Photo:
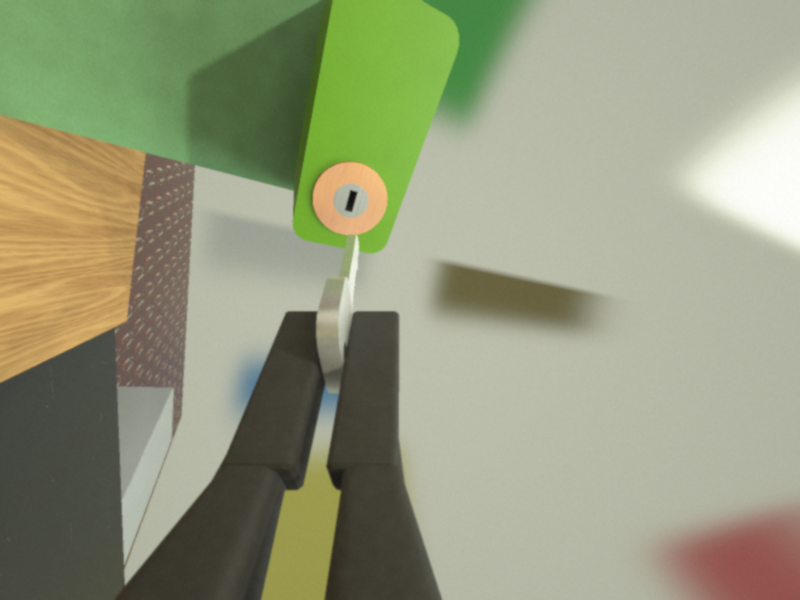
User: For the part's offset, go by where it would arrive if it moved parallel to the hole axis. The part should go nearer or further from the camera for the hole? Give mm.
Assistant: Further, 3 mm.

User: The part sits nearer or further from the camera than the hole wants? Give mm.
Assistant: Nearer, 3 mm.

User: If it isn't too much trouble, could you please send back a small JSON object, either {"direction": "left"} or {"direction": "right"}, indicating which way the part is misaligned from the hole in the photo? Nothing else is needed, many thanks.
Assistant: {"direction": "left"}

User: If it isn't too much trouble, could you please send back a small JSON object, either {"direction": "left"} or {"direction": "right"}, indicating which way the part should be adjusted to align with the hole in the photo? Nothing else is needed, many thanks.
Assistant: {"direction": "right"}

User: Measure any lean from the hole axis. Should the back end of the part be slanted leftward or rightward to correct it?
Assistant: It should be slanted rightward.

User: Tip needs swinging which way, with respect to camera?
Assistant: Toward the camera.

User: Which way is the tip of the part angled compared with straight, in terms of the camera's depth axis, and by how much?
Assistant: Away from the camera, 6°

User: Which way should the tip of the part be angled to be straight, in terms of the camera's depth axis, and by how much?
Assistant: Toward the camera, 6°

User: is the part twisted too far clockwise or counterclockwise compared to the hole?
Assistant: counterclockwise

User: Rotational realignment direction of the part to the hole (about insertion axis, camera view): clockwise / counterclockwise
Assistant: clockwise
